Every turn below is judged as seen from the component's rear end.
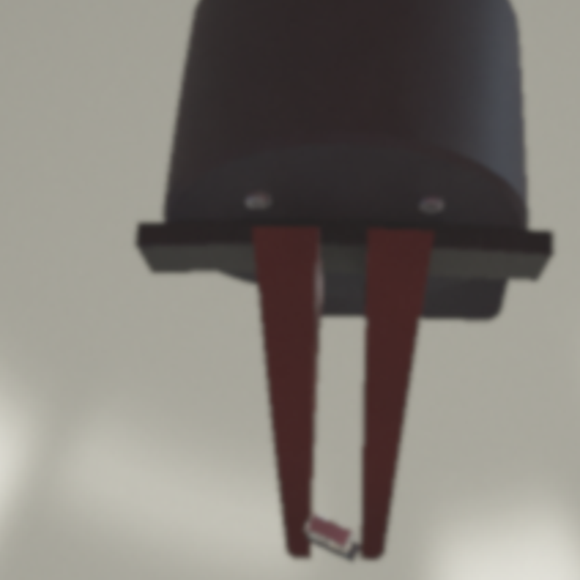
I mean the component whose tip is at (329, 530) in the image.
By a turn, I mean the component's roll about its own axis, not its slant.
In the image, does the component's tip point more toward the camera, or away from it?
Toward
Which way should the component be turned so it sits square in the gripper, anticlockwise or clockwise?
Clockwise
